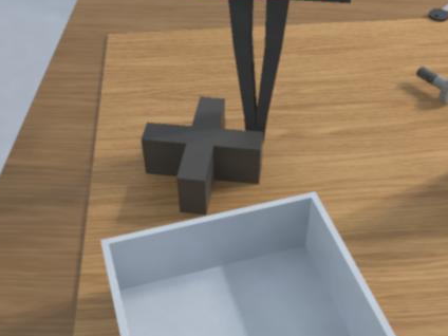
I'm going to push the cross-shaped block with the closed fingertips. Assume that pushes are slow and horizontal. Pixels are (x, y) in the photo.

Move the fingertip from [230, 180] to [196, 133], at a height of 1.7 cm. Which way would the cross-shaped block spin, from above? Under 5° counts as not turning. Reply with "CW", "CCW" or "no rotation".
CCW
